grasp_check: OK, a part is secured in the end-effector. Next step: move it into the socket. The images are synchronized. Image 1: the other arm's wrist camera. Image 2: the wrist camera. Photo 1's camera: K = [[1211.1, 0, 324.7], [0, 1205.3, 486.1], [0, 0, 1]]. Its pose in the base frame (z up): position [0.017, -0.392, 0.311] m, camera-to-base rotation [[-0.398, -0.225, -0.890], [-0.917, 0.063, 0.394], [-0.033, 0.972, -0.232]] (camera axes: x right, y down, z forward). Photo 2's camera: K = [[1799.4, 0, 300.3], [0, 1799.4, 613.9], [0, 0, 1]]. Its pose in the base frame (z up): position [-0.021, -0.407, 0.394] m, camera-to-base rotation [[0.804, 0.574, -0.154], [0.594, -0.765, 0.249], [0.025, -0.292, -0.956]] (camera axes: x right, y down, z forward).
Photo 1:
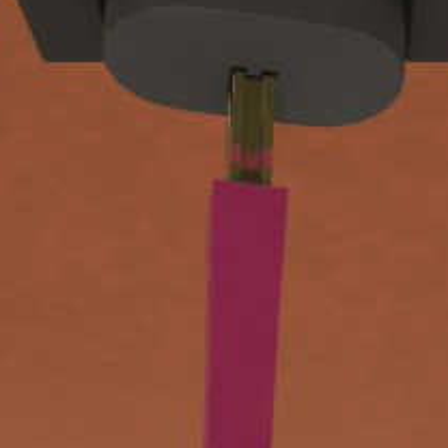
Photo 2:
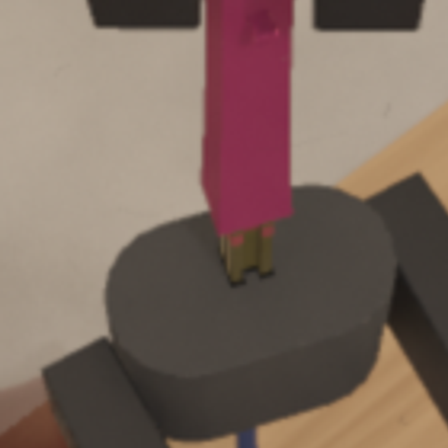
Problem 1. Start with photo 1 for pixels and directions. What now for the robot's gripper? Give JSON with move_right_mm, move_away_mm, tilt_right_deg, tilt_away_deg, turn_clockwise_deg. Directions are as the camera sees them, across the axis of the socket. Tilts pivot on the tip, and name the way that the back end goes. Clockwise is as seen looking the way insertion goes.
{"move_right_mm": 0.0, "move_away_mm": -0.1, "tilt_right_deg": 0, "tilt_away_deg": 0, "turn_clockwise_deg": 0}
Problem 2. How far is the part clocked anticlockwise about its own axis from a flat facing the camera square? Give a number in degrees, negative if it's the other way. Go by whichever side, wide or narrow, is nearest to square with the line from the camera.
-7
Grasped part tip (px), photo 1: (252, 85)
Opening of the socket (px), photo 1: (251, 82)
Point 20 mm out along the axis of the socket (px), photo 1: (243, 290)
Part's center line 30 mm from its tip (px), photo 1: (238, 405)
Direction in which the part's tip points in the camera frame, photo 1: [0.02, -0.96, 0.27]
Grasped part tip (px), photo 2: (245, 259)
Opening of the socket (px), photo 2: (246, 261)
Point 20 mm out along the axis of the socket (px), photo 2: (247, 147)
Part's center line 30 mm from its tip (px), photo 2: (247, 75)
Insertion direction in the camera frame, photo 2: [-0.04, 0.25, 0.97]
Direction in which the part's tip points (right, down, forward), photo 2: [-0.04, 0.25, 0.97]
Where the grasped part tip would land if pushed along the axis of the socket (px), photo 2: (245, 260)
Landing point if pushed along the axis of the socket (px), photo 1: (252, 83)
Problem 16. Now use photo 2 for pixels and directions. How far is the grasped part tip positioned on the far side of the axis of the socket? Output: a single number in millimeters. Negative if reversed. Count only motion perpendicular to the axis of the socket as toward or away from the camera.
0
